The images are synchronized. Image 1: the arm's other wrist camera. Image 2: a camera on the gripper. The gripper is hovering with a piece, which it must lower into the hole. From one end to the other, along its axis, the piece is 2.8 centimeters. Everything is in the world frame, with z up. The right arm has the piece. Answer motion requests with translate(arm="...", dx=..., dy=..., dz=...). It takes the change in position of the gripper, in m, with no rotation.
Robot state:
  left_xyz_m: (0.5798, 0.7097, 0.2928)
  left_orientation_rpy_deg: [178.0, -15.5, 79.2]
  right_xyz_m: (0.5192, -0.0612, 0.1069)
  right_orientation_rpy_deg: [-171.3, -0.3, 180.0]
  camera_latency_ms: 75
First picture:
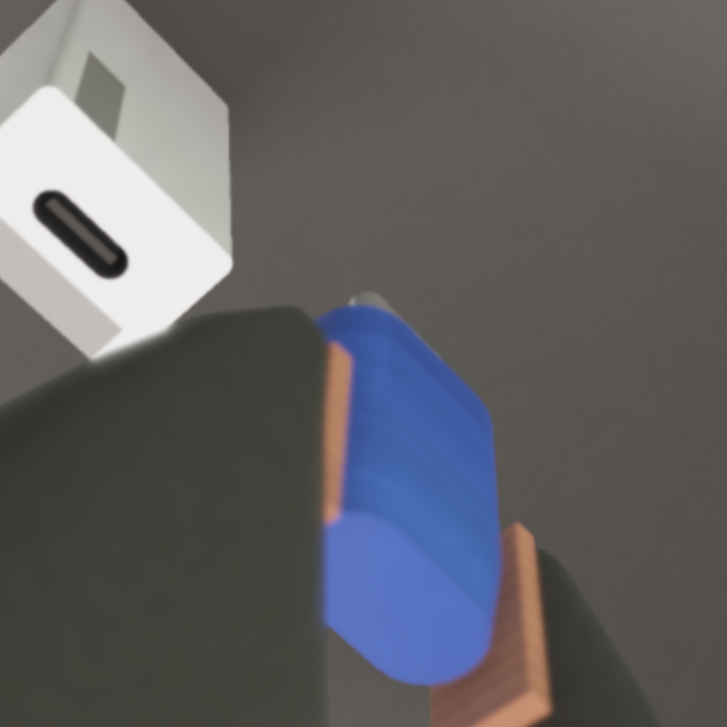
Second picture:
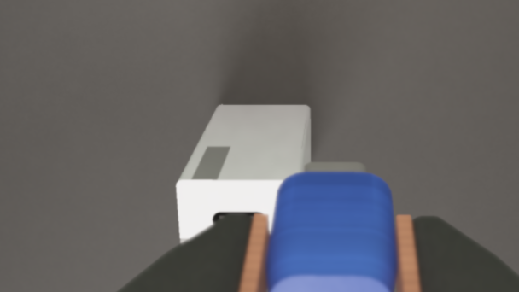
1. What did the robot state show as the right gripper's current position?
(0.5192, -0.0612, 0.1069)

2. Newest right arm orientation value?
[-171.3, -0.3, 180.0]
